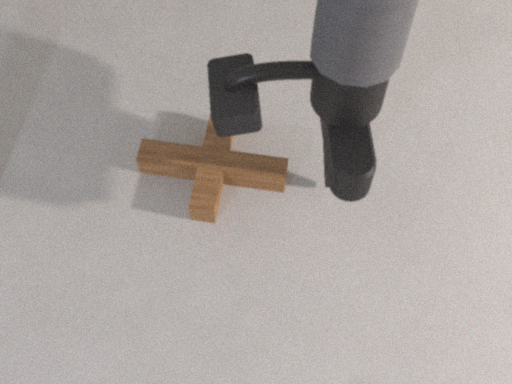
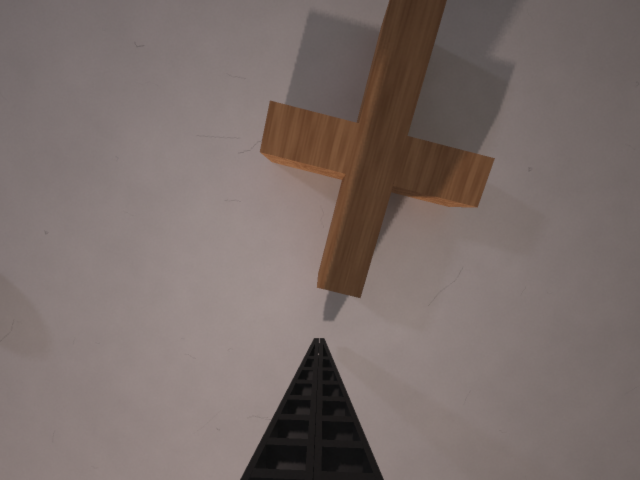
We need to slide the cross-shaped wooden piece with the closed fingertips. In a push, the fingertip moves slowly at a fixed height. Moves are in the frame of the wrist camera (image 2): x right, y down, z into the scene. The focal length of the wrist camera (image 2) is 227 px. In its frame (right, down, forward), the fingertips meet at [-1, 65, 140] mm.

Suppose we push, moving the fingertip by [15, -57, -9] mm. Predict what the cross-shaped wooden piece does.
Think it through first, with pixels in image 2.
The push goes from [319, 344] to [345, 253].
In image 2, it goes mostly up.
The center of mass is at [370, 160].
The push's line passes through the center of mass.
Pushing up, through the center of mass, slides it with almost no turn.
Answer: It slides along with almost no turn.

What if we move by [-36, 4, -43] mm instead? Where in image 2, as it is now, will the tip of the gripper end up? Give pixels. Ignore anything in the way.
[233, 400]

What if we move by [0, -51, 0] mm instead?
[319, 262]

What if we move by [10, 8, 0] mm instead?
[335, 357]
